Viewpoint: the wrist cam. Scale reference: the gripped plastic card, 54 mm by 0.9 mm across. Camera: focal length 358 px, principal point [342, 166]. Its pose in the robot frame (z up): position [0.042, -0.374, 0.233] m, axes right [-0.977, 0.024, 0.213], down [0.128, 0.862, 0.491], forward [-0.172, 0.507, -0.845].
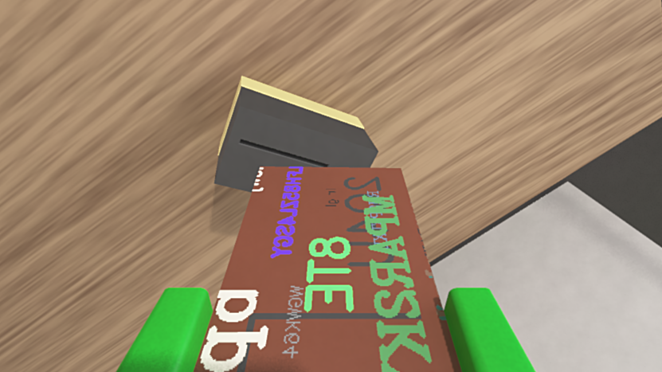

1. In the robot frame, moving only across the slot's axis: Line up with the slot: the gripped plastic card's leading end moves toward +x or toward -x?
+x
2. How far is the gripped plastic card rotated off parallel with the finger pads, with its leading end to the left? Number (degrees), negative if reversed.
0
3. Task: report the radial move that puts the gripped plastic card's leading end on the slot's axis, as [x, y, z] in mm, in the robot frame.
[14.5, 32.4, 0.0]
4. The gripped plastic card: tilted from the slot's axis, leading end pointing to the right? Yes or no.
Yes
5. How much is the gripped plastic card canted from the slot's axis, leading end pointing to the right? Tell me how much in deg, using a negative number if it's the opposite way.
+11
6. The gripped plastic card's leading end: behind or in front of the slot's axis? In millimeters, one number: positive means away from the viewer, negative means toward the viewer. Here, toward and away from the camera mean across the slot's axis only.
-30.1
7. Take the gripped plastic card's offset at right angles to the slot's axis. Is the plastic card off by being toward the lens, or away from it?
Toward the lens, 30.1 mm.
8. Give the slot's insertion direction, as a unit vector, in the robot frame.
[0.00, 0.00, -1.00]
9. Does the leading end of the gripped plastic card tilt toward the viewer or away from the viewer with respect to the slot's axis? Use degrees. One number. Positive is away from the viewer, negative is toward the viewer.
0
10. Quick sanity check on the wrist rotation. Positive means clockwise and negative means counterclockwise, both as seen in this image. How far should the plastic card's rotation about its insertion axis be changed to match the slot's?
23°
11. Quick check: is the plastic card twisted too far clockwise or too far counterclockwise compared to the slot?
counterclockwise
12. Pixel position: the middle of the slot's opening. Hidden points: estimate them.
[285, 154]
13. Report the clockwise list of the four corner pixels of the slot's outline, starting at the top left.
[240, 139], [328, 165], [326, 168], [239, 143]
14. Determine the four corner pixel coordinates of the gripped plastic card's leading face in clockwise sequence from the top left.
[263, 166], [397, 167], [397, 169], [264, 168]
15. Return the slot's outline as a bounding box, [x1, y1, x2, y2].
[239, 139, 328, 168]
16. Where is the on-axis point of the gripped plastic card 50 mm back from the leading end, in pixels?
[329, 268]
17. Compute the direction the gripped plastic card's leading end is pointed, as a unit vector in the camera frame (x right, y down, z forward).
[-0.02, -0.53, 0.85]
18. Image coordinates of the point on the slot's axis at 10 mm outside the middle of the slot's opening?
[287, 162]
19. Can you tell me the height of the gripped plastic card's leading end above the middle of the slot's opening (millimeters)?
76.3 mm
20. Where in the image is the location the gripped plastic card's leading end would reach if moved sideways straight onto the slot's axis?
[300, 238]
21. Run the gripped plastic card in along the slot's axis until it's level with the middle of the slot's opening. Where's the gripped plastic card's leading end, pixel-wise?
[305, 101]
